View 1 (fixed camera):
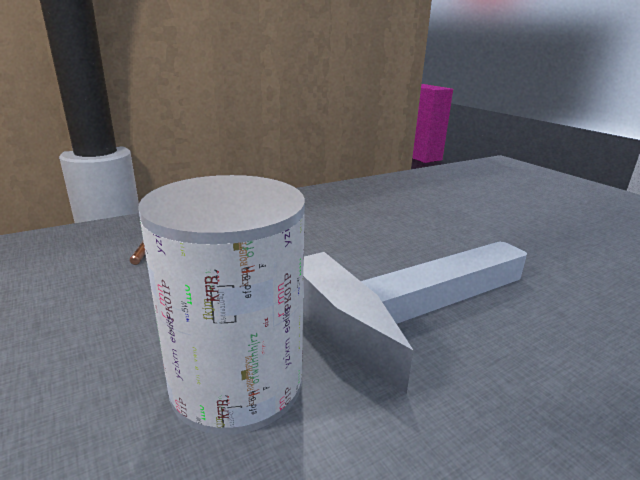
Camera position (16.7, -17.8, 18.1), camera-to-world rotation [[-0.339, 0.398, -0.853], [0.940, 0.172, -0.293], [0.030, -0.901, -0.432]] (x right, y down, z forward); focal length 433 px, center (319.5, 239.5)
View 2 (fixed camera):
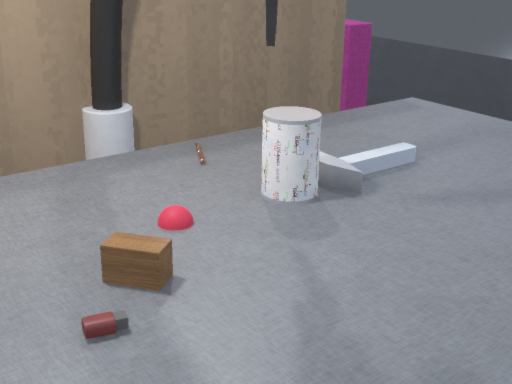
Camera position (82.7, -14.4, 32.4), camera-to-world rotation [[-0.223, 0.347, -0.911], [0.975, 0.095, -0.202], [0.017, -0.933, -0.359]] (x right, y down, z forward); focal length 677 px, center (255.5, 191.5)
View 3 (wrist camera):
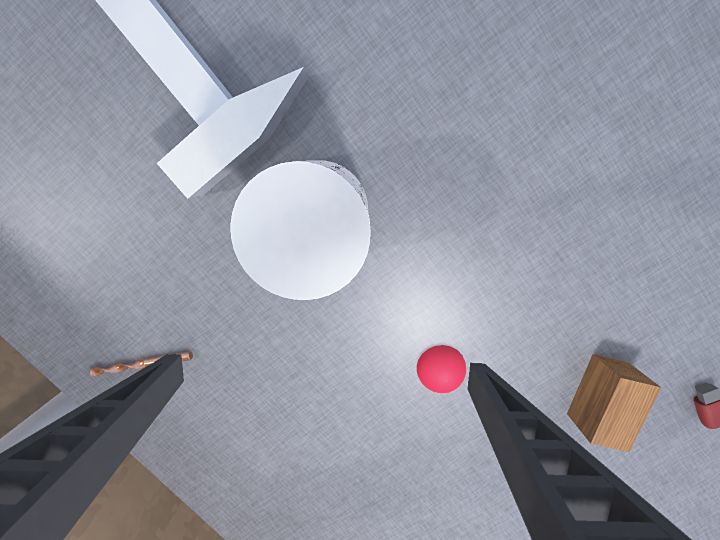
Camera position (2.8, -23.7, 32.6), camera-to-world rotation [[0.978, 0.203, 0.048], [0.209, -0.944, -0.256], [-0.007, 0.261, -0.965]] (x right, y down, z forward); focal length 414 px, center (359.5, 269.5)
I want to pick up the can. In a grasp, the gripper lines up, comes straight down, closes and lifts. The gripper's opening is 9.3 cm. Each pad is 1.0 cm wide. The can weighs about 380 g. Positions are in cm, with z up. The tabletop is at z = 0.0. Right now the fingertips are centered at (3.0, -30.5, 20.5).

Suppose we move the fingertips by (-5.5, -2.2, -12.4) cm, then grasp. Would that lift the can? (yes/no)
no

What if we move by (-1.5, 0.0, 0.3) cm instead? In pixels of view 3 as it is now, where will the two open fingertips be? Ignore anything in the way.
(131, 362) and (425, 371)

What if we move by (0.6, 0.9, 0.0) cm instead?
(204, 347) and (494, 355)
